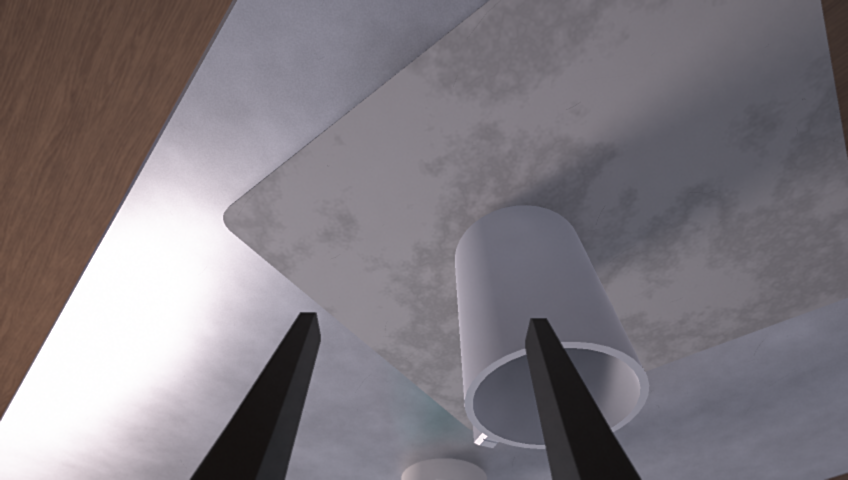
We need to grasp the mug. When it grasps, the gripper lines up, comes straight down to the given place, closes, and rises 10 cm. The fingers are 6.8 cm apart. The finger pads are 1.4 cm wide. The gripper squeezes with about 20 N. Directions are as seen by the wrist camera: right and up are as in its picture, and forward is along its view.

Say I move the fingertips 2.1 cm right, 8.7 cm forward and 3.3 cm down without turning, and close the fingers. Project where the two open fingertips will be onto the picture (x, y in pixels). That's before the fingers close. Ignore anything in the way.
(399, 352) and (526, 355)

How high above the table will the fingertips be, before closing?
6.0 cm

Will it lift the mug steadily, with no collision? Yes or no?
Yes

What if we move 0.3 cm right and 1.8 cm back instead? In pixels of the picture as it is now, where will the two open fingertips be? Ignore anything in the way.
(312, 337) and (552, 343)

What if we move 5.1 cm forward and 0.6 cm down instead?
(347, 315) and (499, 319)
